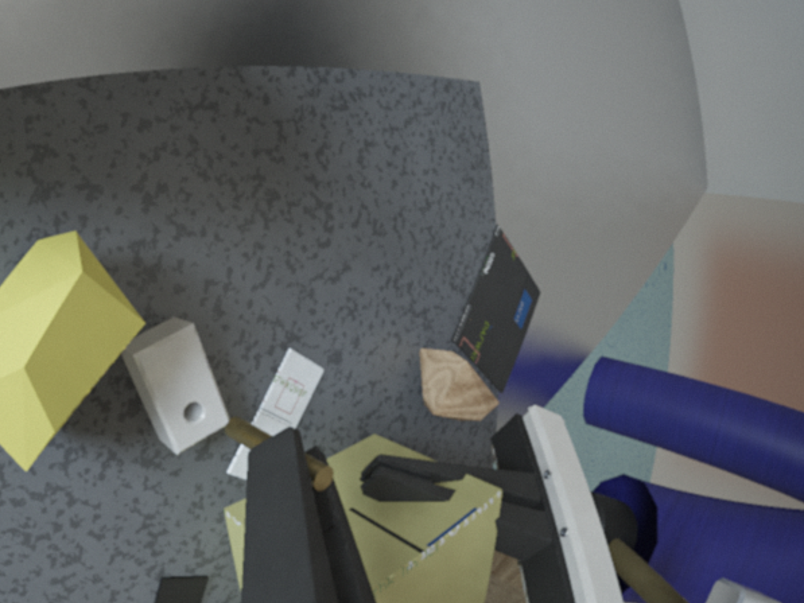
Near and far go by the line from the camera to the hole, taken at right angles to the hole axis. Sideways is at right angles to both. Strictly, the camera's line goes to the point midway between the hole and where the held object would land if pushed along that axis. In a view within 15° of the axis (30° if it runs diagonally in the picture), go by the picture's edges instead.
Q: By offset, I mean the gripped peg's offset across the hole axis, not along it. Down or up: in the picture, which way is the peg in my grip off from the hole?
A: up

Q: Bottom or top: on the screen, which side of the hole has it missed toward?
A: top

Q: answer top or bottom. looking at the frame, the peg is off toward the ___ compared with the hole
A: top

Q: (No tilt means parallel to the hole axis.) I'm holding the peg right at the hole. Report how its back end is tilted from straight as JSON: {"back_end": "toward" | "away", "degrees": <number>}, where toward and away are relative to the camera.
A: {"back_end": "away", "degrees": 6.0}

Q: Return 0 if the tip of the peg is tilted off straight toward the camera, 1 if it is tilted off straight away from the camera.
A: 0

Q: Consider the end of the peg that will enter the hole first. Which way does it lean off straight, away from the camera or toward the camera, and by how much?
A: Toward the camera, 6.0°
